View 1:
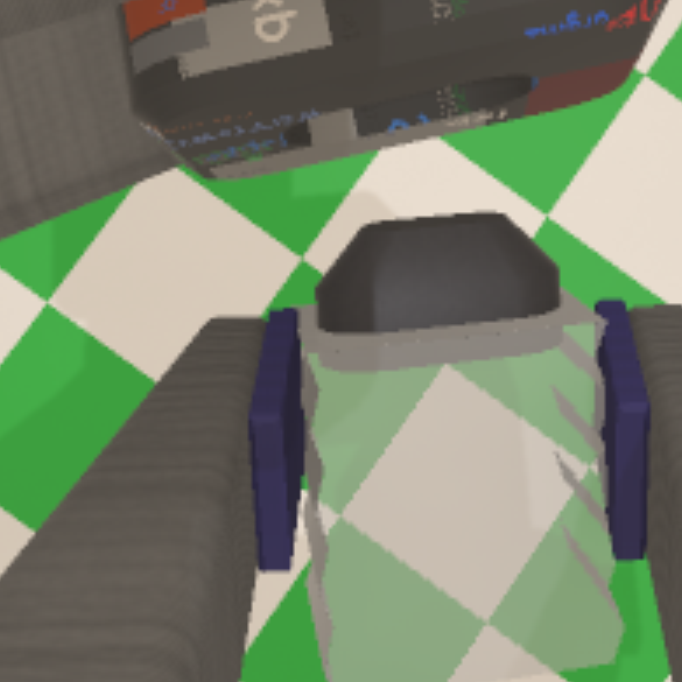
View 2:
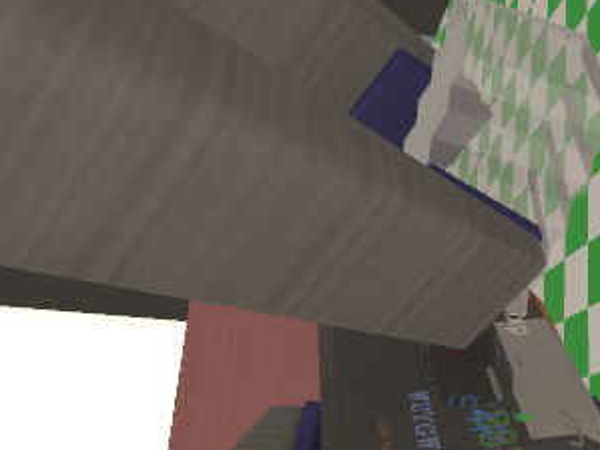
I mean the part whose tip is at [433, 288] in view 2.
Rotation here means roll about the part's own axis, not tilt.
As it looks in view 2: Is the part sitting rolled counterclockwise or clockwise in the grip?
Clockwise

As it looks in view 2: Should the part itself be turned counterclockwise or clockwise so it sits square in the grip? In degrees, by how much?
Counterclockwise, 9.9°

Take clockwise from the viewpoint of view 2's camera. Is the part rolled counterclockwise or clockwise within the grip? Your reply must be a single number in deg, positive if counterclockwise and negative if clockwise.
-9.9
